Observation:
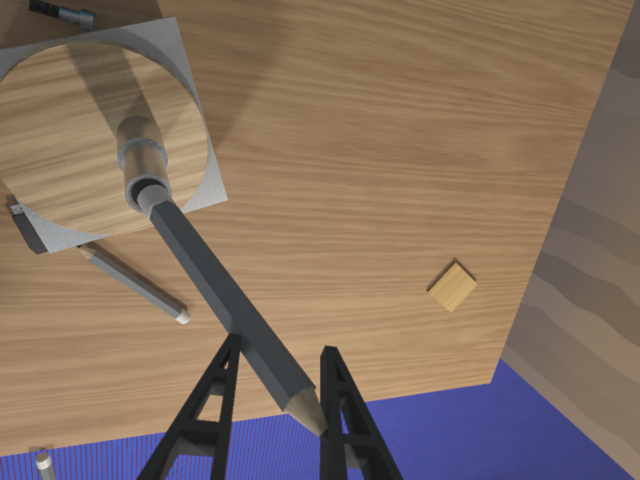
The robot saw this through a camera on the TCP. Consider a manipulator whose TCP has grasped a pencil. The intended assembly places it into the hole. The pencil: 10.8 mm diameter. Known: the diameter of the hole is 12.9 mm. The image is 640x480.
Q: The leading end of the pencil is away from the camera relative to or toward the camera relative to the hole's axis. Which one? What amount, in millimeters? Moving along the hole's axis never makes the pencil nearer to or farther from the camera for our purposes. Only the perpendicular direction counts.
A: 4 mm toward
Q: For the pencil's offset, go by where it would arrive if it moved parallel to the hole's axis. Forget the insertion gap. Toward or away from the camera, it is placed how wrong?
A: Too much toward the camera
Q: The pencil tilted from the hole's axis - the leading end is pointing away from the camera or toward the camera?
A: toward
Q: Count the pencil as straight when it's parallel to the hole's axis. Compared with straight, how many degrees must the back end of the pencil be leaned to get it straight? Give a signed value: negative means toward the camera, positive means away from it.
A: -12°
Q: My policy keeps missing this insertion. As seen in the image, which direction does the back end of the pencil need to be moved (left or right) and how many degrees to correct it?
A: Left, 17 degrees
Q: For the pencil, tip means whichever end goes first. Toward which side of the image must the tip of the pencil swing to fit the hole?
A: Right
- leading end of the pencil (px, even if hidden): [151, 195]
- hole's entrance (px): [148, 194]
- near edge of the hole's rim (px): [146, 179]
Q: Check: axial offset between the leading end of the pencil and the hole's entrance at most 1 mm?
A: no
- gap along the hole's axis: 9 mm
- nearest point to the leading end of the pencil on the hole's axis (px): [150, 204]
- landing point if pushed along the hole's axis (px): [149, 185]
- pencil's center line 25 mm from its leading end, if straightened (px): [157, 229]
